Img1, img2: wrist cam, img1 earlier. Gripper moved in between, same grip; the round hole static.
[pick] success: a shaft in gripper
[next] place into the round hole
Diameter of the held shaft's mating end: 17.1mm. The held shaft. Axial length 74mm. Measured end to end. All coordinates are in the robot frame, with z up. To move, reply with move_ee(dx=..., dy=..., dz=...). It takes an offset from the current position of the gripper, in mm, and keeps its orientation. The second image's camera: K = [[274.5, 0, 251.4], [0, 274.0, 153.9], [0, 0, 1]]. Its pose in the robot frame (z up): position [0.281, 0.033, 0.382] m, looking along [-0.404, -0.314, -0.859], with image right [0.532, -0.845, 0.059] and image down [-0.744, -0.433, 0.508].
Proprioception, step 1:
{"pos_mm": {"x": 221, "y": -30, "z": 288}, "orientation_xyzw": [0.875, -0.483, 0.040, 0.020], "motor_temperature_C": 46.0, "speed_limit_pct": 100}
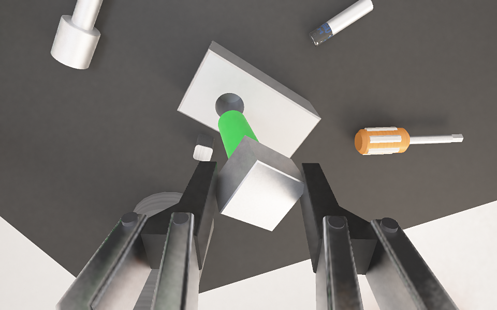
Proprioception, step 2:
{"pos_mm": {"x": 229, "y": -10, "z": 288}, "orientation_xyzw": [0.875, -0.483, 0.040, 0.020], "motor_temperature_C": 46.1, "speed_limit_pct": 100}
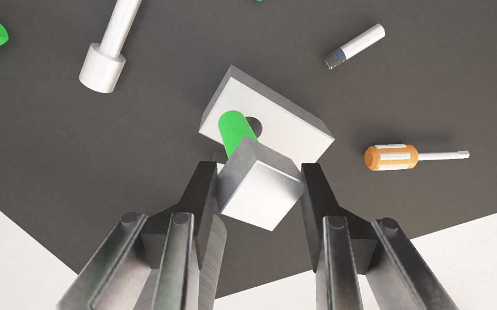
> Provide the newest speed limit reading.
100%
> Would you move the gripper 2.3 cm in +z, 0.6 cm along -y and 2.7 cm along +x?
move_ee(dx=27, dy=-6, dz=23)
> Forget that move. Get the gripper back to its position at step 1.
move_ee(dx=-8, dy=-20, dz=0)
